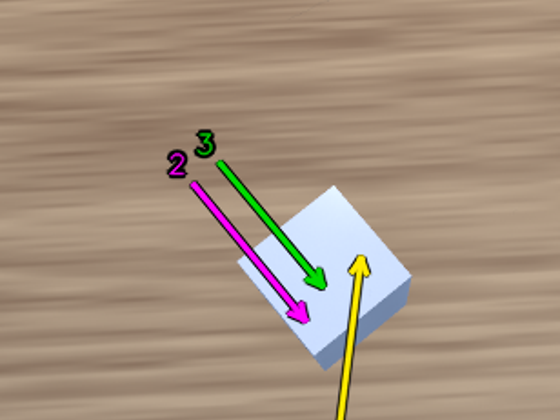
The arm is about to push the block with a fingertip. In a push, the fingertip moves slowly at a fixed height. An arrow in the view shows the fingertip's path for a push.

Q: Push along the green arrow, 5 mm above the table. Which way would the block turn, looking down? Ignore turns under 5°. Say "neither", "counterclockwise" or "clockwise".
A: neither
